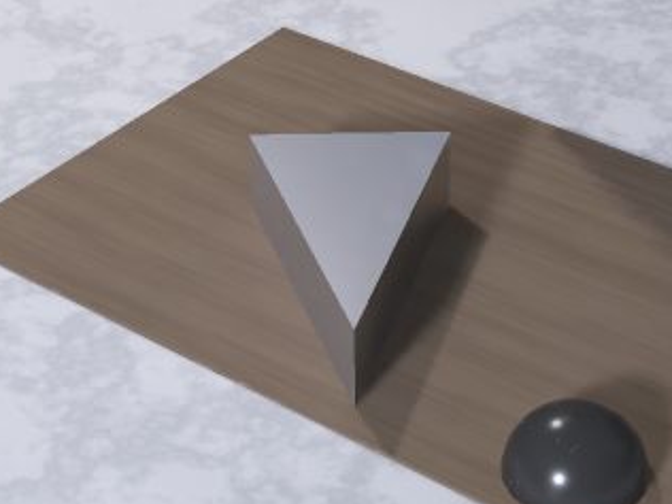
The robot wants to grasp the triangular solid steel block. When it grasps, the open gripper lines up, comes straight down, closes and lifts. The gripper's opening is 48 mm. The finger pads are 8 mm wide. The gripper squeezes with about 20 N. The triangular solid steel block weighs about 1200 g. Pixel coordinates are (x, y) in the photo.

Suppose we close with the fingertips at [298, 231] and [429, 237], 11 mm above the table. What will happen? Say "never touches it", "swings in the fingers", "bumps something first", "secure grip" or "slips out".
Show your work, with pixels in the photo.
Way in: a finger hits the triangular solid steel block at [298, 175].
Answer: bumps something first
